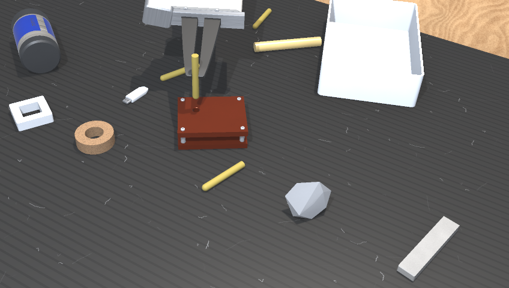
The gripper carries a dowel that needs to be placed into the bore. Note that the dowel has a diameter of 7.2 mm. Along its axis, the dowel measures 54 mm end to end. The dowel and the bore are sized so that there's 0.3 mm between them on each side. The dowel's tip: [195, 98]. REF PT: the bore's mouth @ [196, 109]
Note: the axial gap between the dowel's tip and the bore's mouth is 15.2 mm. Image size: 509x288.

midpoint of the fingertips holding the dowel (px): [194, 77]
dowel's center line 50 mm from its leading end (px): [195, 59]
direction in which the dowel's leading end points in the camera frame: [-0.05, 0.75, 0.66]
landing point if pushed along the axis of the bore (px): [196, 109]
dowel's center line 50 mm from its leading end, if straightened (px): [195, 59]
